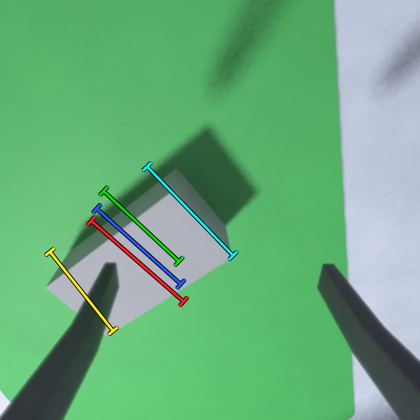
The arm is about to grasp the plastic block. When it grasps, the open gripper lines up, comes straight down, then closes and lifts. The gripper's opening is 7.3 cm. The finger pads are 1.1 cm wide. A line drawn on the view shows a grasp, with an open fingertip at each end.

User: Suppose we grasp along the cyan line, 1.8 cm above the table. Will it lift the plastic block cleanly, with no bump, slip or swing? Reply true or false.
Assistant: true
